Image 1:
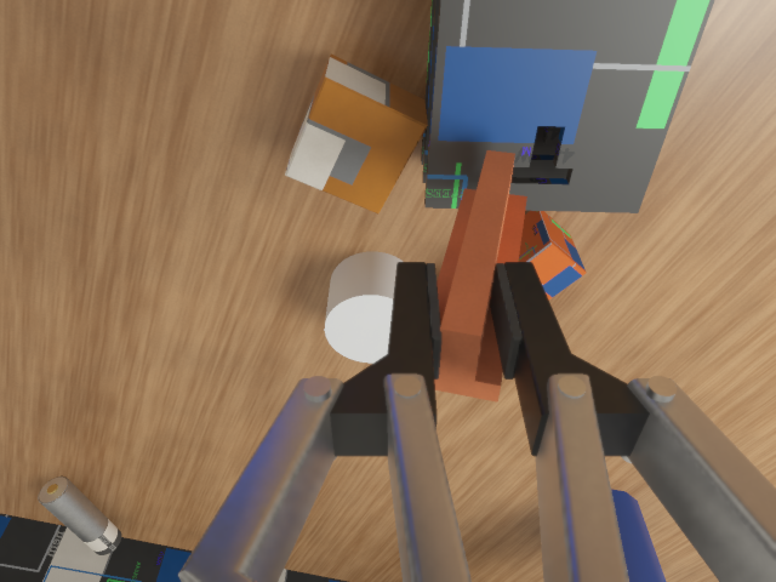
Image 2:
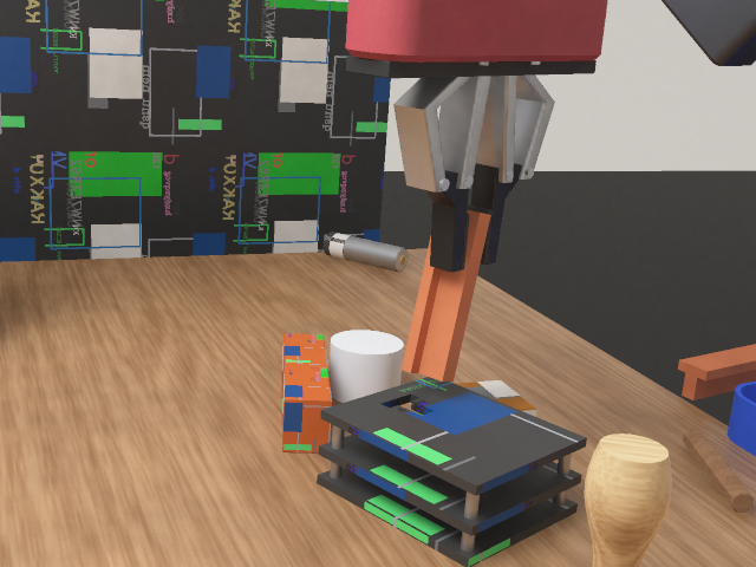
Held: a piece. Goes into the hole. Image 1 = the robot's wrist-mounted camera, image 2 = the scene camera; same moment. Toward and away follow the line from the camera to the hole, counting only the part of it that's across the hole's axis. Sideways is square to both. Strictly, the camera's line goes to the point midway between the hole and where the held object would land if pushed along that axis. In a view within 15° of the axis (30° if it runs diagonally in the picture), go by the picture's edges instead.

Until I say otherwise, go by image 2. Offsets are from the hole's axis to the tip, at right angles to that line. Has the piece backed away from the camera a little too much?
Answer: Yes
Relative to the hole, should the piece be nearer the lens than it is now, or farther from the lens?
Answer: Nearer
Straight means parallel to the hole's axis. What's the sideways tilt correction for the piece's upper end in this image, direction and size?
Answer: Left, 7°
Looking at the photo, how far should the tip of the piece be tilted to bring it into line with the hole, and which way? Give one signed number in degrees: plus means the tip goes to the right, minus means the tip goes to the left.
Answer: 7°
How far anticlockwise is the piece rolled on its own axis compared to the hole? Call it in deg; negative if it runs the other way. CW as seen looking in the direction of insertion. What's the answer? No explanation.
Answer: 2
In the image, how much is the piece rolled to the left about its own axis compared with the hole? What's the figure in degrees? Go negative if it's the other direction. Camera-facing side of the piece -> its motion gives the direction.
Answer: -2
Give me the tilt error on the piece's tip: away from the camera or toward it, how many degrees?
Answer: Toward the camera, 12°
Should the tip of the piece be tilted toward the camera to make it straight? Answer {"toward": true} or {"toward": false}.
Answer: {"toward": false}
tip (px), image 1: (497, 180)
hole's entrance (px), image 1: (545, 156)
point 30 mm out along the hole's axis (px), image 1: (568, 209)
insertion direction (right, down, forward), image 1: [0.00, -0.65, 0.76]
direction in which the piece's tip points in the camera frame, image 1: [0.24, -0.65, 0.72]
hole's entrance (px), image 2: (411, 405)
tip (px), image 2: (431, 375)
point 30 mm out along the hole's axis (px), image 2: (417, 338)
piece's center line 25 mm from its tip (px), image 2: (443, 319)
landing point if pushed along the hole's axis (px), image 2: (429, 395)
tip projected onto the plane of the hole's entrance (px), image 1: (492, 166)
